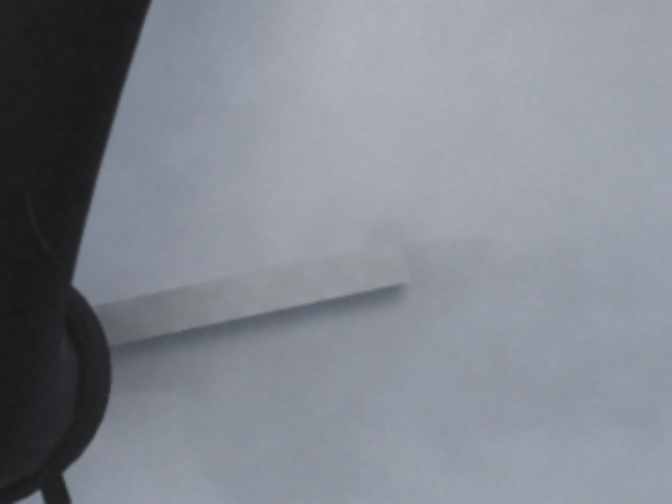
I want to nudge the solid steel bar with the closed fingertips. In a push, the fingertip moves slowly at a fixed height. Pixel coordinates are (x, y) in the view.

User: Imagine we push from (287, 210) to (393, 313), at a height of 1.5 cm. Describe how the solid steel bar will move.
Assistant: It slides, and turns clockwise by about 25° (seen from above).
